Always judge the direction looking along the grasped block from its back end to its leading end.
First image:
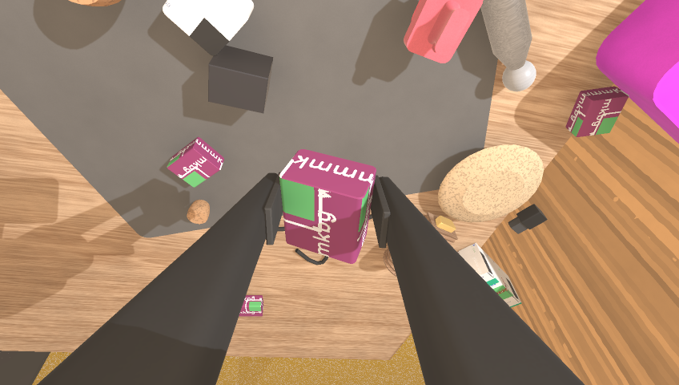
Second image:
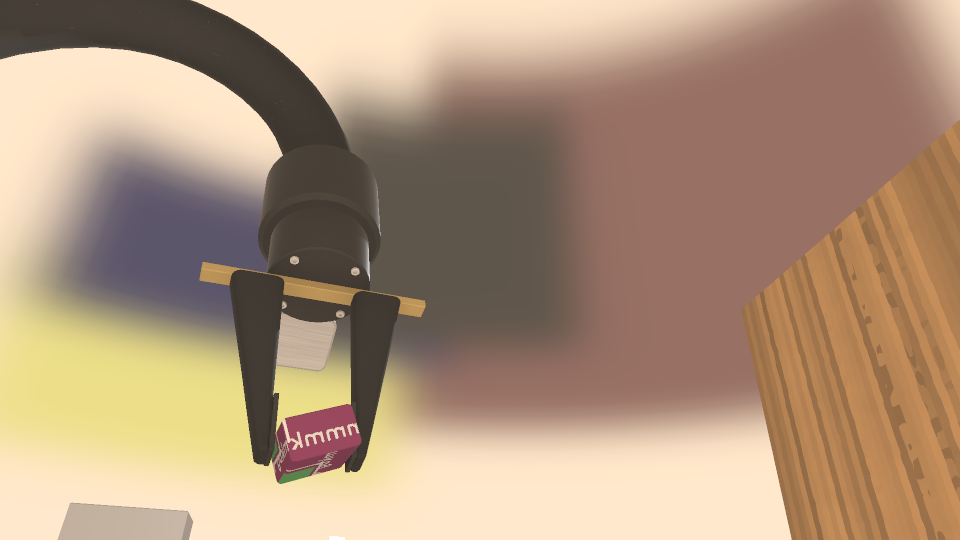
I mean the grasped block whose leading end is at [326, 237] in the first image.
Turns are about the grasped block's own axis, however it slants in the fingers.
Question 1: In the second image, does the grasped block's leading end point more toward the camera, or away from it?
Toward

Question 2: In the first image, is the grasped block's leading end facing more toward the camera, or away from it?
Away

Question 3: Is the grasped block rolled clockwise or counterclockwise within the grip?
Clockwise
